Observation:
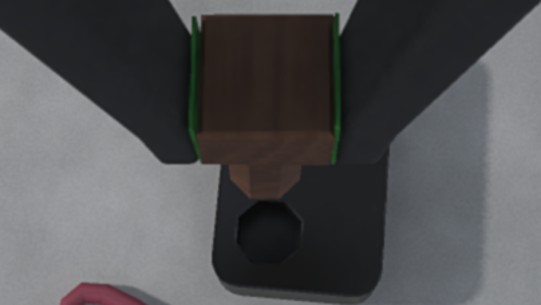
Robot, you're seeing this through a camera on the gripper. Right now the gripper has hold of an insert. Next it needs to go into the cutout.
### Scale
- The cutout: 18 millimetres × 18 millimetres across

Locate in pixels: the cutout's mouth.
(268, 231)

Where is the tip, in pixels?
(265, 166)

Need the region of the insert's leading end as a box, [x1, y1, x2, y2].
[230, 133, 299, 199]

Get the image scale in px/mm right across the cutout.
3.5

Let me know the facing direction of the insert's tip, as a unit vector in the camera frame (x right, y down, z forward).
[0.07, 0.28, 0.96]

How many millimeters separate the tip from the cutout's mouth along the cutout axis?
Unclear when looking along the axis: about 48 to 76 mm. A side view would settle it.

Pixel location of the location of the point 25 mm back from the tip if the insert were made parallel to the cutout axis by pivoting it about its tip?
(261, 133)

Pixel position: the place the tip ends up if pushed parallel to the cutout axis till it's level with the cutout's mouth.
(270, 218)

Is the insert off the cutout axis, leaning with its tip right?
No

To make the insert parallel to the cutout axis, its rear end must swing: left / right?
Left

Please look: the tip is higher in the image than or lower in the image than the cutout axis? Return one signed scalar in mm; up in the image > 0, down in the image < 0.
4

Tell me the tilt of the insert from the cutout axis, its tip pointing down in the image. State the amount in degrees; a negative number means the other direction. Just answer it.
3
